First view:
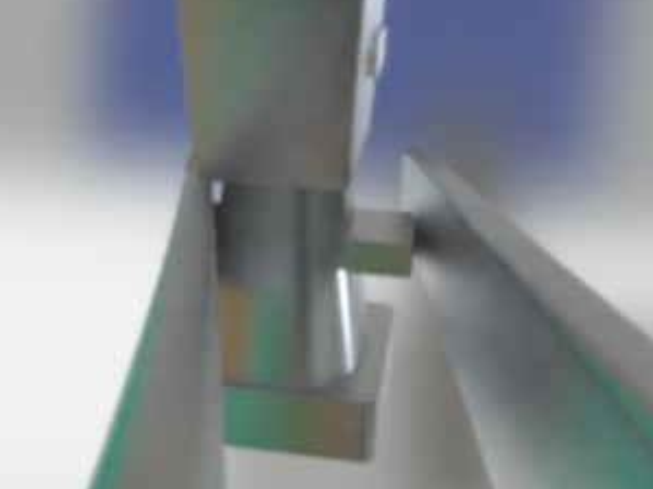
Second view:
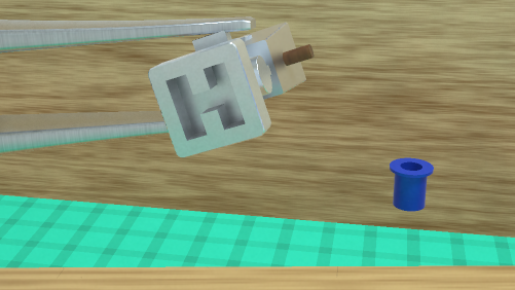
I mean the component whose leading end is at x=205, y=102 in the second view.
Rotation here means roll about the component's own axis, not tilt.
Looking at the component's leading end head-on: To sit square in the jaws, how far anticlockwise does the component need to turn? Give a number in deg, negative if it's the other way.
-14
